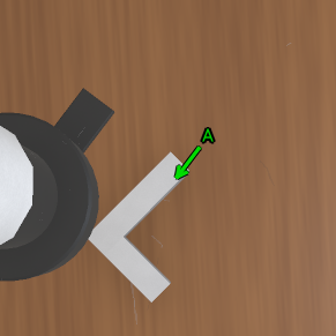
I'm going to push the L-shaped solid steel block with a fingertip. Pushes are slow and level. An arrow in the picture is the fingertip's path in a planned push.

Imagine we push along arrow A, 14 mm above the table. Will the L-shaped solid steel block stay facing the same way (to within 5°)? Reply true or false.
true
